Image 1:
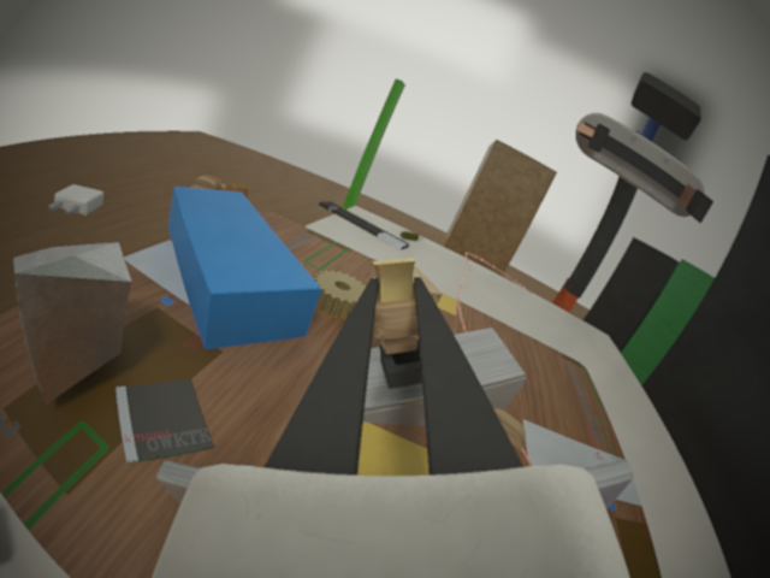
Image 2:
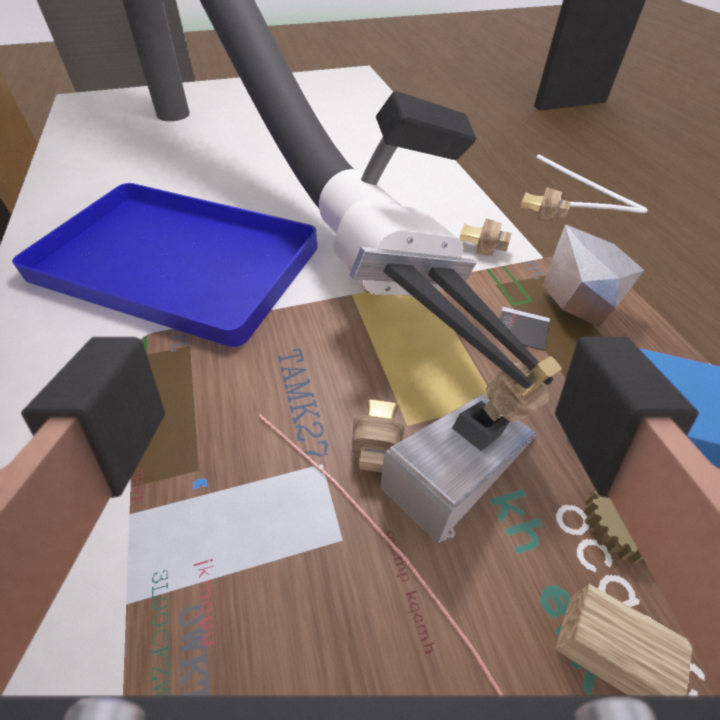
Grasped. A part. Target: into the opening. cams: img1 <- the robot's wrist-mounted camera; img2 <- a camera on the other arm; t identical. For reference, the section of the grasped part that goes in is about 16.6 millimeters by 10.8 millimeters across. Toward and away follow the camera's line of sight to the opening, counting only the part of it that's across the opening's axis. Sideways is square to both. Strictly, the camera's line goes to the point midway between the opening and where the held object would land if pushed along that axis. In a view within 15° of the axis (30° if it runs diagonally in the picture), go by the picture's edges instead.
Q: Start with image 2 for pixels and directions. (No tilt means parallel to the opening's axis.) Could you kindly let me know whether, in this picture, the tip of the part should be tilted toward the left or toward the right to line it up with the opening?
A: The tip should be tilted toward the right.
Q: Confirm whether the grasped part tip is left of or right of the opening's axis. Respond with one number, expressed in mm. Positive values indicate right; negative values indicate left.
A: 2.2
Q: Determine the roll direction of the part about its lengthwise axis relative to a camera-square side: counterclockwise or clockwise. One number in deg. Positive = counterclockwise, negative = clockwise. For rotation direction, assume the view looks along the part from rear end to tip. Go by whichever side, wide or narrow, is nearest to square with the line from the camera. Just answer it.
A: -3
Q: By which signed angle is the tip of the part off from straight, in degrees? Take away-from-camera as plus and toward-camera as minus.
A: +5°
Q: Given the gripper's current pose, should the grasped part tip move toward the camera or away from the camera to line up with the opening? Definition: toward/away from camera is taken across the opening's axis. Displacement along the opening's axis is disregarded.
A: Toward
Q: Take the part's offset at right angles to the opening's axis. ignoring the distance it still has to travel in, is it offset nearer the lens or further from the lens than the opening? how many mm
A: further from the lens, 4.8 mm
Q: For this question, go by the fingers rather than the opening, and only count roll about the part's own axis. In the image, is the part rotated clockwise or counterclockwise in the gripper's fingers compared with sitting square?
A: counterclockwise
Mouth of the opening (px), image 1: (409, 354)
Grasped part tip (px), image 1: (399, 348)
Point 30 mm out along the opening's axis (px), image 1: (410, 307)
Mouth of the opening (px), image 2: (485, 417)
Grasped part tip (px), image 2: (494, 410)
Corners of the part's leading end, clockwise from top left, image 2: (482, 407), (494, 399), (505, 413), (493, 421)
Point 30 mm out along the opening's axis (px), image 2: (508, 378)
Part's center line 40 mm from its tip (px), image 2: (542, 372)
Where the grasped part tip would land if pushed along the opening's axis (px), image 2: (490, 415)
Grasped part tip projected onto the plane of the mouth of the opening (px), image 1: (399, 354)
